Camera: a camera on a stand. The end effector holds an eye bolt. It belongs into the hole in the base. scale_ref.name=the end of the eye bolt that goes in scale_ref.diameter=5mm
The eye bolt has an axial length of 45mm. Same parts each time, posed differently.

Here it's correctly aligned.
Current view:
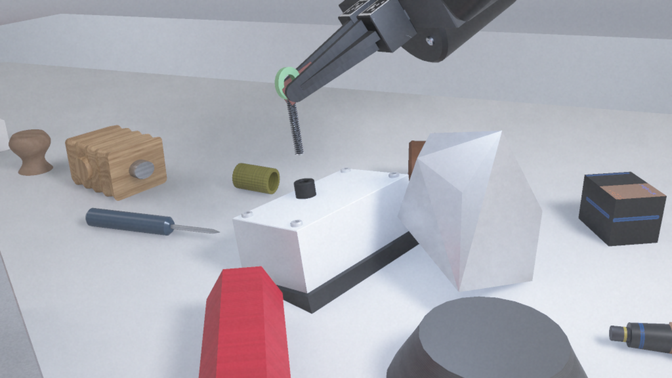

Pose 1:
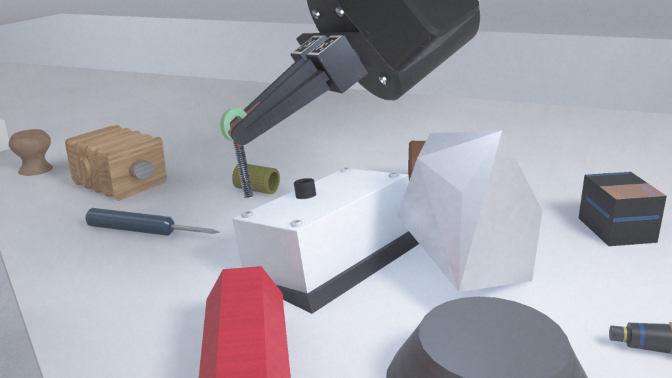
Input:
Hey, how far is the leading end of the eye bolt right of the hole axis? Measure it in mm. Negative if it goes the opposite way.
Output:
-28.8

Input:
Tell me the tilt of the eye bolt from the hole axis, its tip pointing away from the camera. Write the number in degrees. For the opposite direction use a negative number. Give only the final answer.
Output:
-0.8
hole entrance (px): [303, 181]
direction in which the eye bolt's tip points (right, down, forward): [0.15, 0.95, 0.27]

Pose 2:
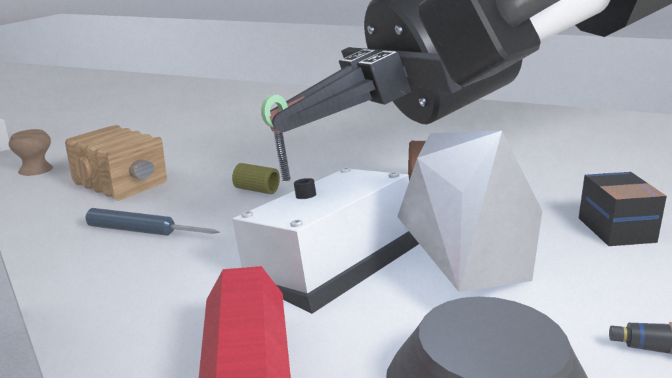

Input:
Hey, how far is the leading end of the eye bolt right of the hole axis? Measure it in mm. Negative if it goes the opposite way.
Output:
-8.9

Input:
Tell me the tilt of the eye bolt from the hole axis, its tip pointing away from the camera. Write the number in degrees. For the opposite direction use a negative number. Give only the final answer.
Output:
0.0
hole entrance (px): [303, 181]
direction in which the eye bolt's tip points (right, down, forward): [0.14, 0.95, 0.29]

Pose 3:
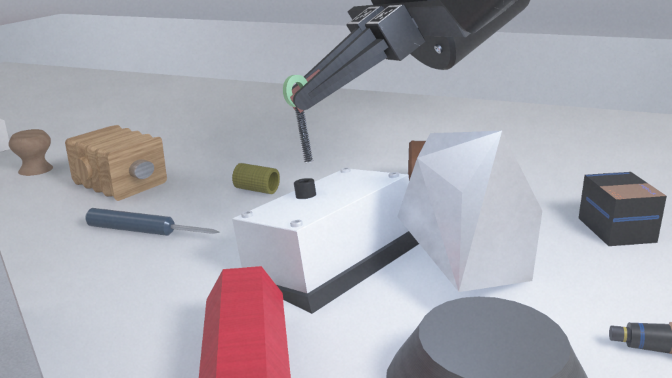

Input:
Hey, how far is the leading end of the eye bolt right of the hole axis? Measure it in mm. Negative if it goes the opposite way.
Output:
4.0

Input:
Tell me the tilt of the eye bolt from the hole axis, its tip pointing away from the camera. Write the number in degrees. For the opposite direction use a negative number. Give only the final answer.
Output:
-3.2
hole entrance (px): [303, 181]
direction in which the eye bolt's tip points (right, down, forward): [0.16, 0.96, 0.23]

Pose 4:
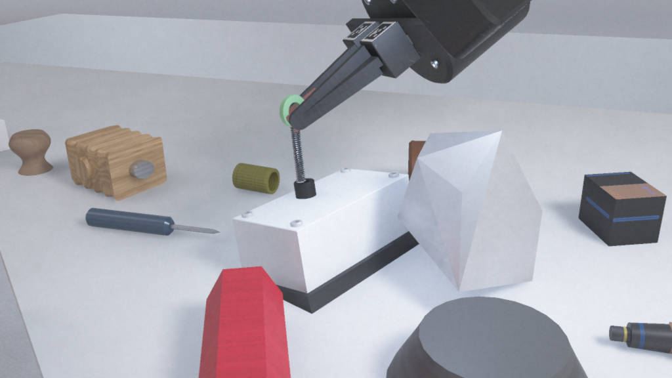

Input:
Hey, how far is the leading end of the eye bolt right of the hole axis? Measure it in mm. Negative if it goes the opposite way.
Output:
-1.5

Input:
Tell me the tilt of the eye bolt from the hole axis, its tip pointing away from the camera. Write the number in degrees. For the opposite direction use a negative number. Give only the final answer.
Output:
-0.9
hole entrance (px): [303, 181]
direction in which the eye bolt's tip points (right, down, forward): [0.09, 0.96, 0.27]

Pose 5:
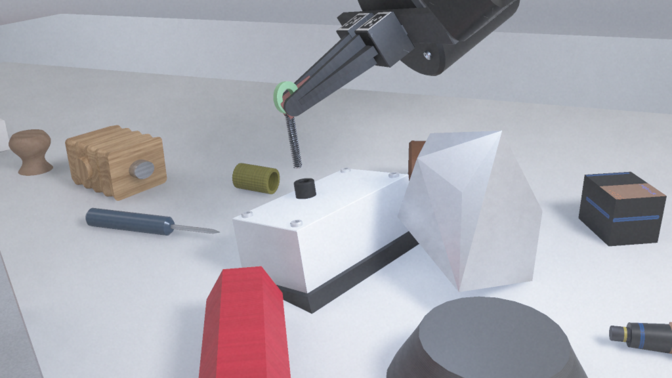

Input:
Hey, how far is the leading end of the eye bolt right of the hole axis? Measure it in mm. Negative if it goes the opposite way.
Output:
-1.9

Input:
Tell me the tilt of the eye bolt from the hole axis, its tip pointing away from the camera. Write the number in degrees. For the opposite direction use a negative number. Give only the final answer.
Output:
0.0
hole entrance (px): [303, 181]
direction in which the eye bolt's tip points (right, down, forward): [0.14, 0.95, 0.29]

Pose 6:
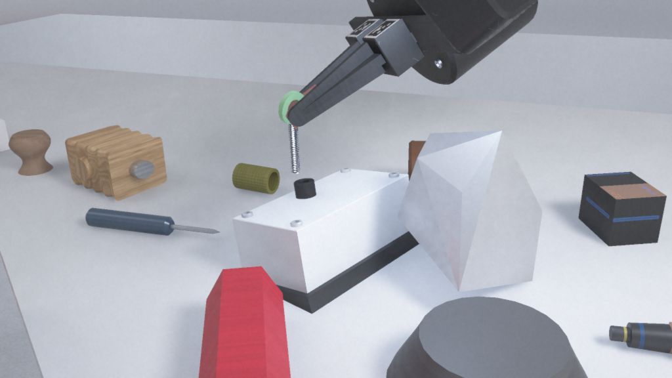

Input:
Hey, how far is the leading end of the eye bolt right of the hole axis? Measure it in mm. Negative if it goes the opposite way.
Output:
-3.4

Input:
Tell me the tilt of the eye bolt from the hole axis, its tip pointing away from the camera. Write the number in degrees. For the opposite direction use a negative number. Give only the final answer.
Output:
16.9
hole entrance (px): [303, 181]
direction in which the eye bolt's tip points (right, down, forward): [0.02, 0.84, 0.54]

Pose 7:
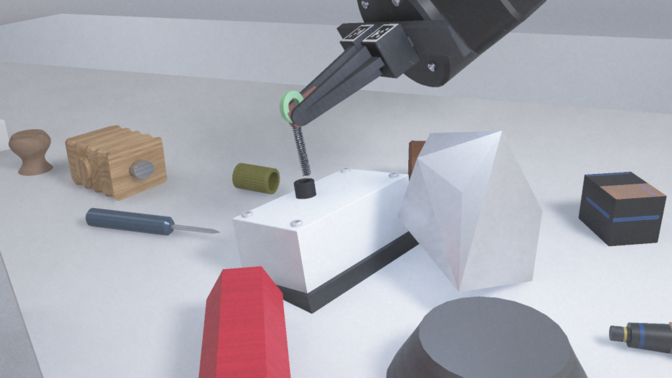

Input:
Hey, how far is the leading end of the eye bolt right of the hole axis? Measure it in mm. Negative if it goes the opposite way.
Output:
2.2

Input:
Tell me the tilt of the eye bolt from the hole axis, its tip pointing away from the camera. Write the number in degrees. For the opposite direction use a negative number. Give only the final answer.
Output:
1.1
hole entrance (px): [303, 181]
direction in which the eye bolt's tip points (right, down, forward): [0.19, 0.93, 0.31]
